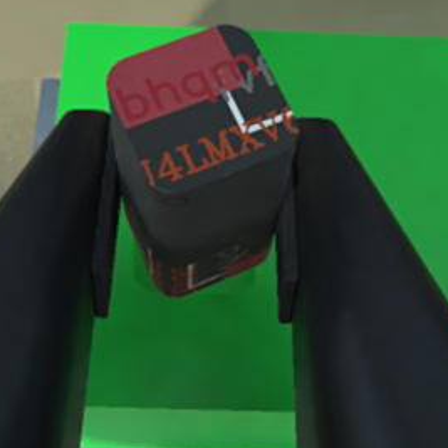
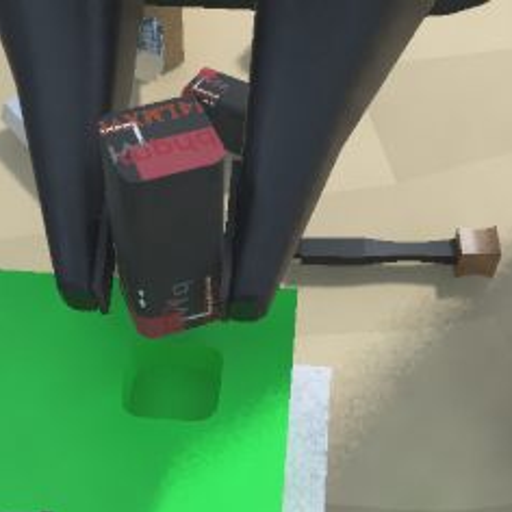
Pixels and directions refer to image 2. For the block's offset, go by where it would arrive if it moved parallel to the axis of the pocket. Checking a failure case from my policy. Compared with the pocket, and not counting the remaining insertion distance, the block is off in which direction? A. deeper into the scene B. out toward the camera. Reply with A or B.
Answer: A
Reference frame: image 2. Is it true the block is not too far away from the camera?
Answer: No
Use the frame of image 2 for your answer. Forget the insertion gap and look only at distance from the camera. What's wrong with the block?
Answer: Too far from the camera.
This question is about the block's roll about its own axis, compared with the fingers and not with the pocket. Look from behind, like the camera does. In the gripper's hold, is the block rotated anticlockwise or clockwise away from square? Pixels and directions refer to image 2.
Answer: It's rotated anticlockwise by 25 degrees.
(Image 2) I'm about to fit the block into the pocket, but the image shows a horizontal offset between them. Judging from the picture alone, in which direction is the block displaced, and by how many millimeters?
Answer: Right, 0.7 mm.
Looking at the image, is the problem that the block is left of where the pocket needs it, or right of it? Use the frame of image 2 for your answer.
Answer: It's right of it.
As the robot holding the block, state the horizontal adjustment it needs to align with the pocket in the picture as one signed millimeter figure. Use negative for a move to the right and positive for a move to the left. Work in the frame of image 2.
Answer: +0.7 mm
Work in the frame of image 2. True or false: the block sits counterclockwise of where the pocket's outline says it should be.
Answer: True.
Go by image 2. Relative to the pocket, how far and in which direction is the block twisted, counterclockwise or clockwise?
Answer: It's twisted 25° counterclockwise.
